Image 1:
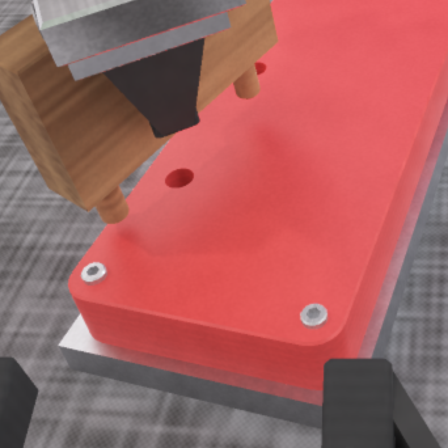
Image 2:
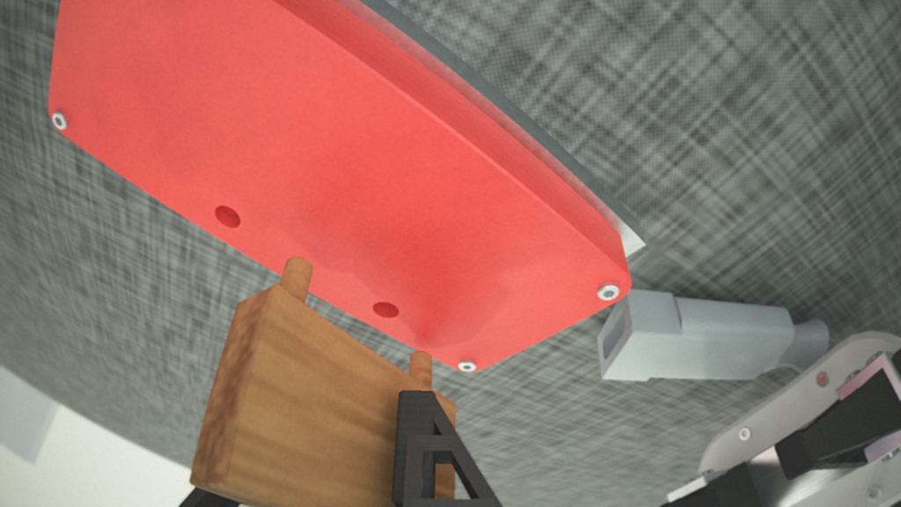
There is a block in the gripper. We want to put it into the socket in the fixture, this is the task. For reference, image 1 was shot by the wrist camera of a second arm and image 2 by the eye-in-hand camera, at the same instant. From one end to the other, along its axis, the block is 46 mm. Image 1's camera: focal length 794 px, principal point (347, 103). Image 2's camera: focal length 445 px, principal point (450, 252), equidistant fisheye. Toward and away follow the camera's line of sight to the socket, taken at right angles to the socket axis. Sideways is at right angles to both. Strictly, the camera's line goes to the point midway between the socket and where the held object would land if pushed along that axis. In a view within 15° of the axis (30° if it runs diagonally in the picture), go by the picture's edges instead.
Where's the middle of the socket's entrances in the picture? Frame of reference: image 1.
(220, 119)
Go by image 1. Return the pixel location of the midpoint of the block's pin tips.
(186, 149)
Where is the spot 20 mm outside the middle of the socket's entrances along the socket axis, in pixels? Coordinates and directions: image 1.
(201, 48)
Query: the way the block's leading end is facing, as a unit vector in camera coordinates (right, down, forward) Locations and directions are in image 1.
[0.11, 0.73, 0.67]
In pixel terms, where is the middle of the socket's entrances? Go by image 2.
(308, 266)
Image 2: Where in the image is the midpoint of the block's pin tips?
(367, 315)
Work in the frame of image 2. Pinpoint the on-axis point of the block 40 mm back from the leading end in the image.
(346, 494)
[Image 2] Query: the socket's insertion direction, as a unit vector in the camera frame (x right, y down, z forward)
[0.10, -0.72, 0.69]
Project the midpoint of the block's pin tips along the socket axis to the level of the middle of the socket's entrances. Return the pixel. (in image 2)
(371, 300)
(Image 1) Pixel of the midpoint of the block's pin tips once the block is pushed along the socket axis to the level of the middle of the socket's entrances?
(191, 165)
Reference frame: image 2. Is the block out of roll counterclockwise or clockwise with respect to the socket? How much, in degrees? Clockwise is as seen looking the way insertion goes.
Clockwise, 18.2°
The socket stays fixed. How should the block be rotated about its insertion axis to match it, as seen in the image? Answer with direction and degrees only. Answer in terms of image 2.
counterclockwise 18.2 degrees
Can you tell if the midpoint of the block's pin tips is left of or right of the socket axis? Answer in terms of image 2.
Right
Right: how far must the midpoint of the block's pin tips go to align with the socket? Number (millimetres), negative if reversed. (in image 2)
-16.1
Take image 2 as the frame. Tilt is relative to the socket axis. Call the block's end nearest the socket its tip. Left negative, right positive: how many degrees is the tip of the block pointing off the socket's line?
-5.7°
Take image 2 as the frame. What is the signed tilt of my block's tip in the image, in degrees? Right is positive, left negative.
-5.7°
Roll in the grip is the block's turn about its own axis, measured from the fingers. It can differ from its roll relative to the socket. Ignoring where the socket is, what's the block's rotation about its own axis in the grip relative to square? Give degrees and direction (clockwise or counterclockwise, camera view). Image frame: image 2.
31.4° counterclockwise
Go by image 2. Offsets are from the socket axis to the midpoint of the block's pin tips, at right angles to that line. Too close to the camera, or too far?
Too far.
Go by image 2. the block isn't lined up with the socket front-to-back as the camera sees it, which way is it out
back, away from the camera
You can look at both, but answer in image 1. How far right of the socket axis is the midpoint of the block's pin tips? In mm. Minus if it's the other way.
-9.0
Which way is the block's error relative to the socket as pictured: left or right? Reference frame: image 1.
Left
